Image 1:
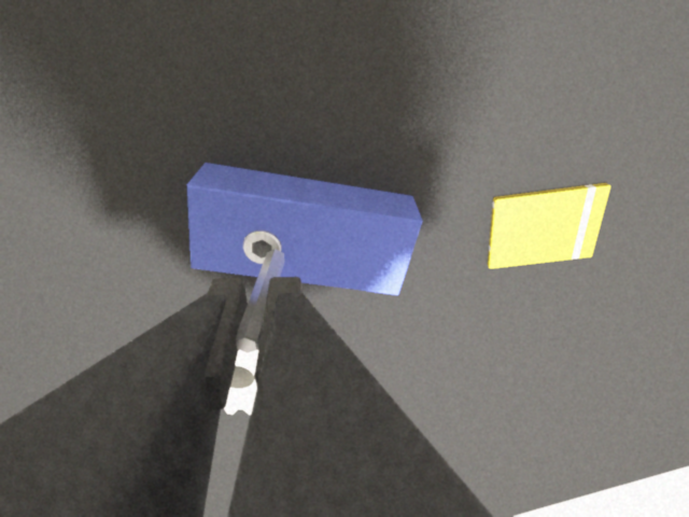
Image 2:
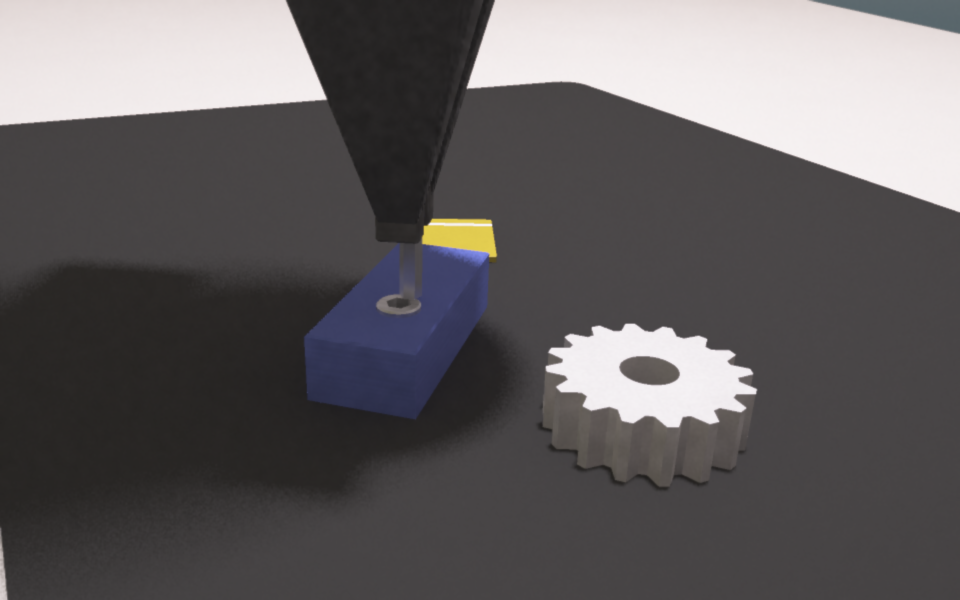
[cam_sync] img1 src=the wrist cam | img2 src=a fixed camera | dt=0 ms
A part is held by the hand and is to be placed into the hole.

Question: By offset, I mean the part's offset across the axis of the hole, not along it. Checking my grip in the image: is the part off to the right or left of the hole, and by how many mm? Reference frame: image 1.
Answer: Right, 4 mm
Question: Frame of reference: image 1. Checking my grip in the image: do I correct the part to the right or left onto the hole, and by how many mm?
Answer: Left, 4 mm
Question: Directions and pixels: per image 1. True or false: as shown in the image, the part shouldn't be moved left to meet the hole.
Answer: False
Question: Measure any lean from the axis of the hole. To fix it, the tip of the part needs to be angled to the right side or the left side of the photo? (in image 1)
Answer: It needs to be angled to the left side.
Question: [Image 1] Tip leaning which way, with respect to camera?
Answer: Toward the camera.
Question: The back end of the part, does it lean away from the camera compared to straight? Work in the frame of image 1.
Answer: Yes
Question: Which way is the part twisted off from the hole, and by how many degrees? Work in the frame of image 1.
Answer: Counterclockwise, 9°
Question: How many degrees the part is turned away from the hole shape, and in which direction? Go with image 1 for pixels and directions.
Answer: 9° counterclockwise
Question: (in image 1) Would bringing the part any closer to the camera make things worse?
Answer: No
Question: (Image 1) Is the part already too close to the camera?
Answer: No
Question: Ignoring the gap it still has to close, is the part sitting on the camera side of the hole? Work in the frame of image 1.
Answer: No
